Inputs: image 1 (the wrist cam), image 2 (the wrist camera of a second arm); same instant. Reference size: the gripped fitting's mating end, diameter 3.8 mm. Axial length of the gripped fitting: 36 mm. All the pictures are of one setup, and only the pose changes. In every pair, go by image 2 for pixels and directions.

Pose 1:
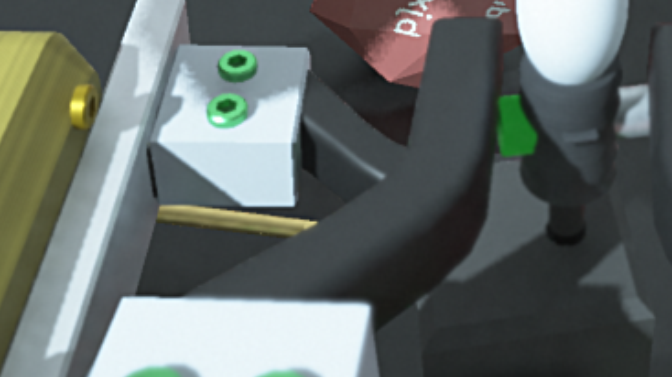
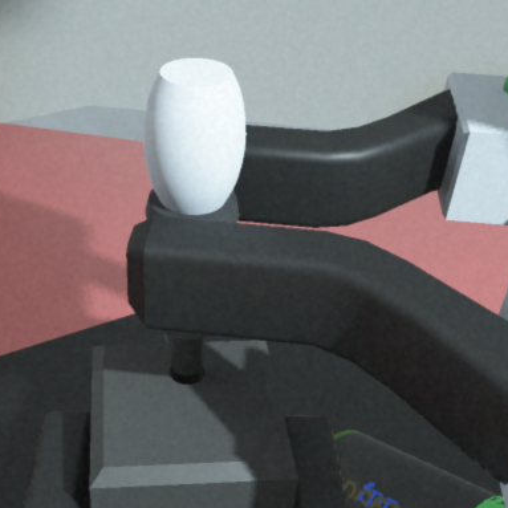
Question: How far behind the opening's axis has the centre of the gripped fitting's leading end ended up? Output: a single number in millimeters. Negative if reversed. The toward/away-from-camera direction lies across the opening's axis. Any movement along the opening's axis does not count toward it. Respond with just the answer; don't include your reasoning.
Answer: 0.0
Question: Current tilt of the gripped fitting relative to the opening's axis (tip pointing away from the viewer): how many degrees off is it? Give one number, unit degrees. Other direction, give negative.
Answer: 0
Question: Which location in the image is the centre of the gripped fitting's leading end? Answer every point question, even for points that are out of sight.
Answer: (187, 365)
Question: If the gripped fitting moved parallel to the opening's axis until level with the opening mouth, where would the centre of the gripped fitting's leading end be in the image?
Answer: (187, 372)
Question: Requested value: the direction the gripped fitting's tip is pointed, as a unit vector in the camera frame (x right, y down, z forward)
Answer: [-0.02, 0.75, 0.66]

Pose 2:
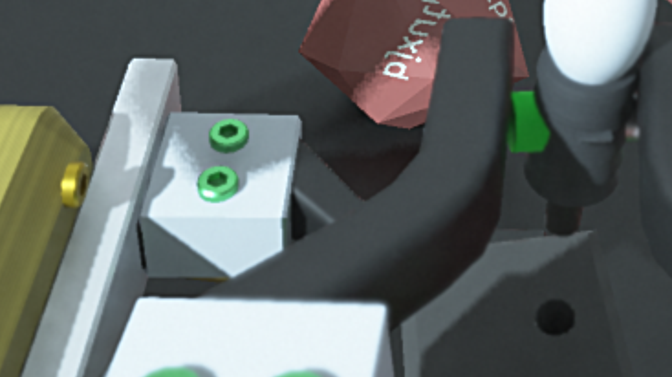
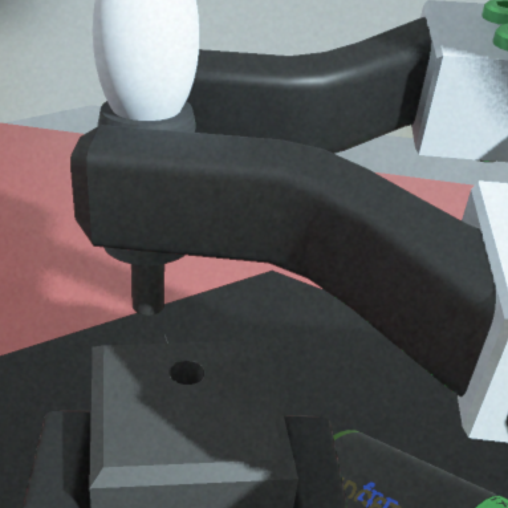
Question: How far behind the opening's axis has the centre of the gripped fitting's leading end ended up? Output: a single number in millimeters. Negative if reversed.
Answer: 0.9
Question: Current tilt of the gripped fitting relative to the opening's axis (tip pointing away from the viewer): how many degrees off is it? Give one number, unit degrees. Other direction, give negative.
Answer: -4
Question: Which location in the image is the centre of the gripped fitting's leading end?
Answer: (148, 306)
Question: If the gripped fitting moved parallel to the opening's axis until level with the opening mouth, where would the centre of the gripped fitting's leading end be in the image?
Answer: (149, 366)
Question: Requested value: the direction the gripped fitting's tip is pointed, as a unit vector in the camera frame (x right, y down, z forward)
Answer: [-0.02, 0.80, 0.60]

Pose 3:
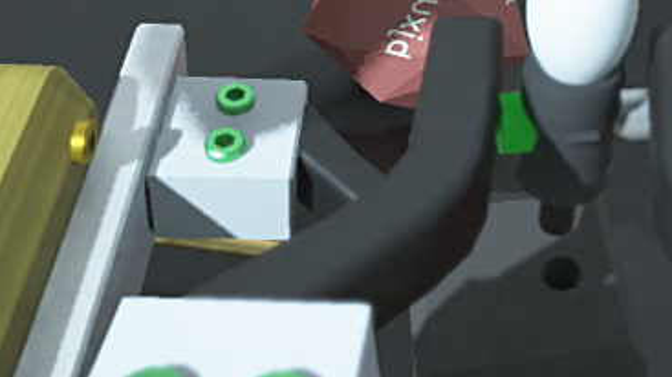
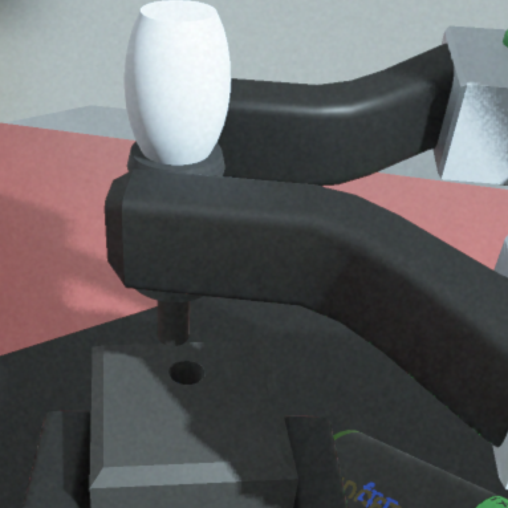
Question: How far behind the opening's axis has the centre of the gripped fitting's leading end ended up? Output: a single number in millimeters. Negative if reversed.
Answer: -0.7
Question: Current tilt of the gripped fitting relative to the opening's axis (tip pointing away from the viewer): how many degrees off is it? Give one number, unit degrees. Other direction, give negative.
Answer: -2
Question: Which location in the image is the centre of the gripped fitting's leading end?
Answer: (173, 336)
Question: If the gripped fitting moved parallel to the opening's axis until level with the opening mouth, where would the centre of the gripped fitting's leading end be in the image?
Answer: (172, 375)
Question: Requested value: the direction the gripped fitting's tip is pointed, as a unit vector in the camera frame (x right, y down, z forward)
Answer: [-0.02, 0.78, 0.63]

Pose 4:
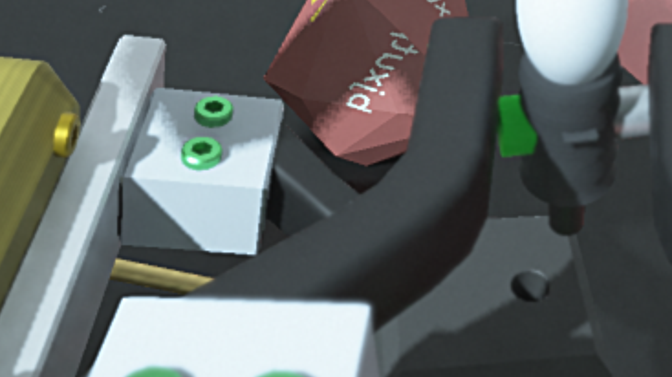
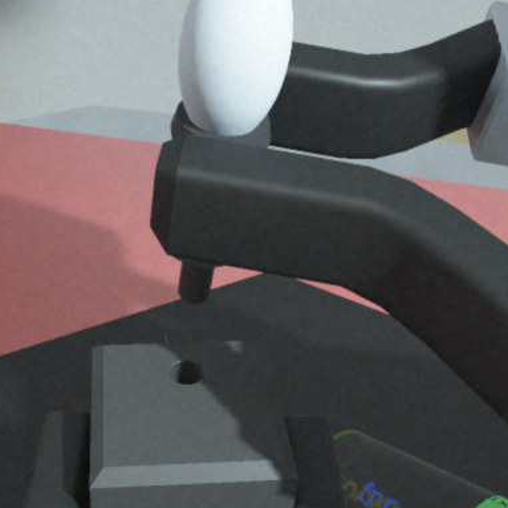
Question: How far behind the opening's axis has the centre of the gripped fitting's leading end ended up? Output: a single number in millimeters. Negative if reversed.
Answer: 2.7
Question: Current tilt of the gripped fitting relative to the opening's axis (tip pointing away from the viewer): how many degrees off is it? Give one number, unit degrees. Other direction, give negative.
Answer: 6
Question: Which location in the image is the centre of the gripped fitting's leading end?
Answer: (193, 292)
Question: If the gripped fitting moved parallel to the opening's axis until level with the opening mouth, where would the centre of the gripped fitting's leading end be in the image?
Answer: (191, 357)
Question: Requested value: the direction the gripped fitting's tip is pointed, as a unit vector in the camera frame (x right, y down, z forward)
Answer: [-0.11, 0.67, 0.73]

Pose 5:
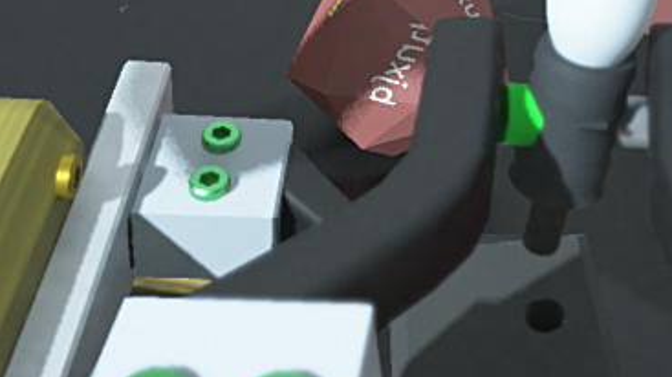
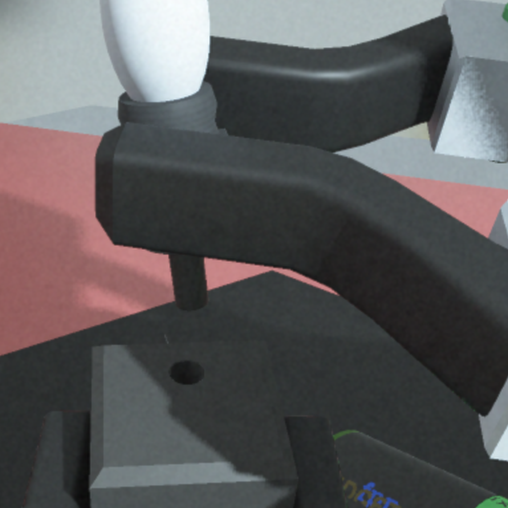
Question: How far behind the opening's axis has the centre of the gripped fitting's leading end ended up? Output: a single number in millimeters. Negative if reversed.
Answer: -1.1
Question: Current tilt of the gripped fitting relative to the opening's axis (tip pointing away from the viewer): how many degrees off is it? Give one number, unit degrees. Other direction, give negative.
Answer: -9
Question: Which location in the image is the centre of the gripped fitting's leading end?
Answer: (192, 302)
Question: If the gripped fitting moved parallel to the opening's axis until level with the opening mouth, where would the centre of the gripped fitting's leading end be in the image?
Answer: (189, 378)
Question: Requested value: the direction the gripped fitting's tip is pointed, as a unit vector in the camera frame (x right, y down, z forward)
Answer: [0.12, 0.84, 0.53]
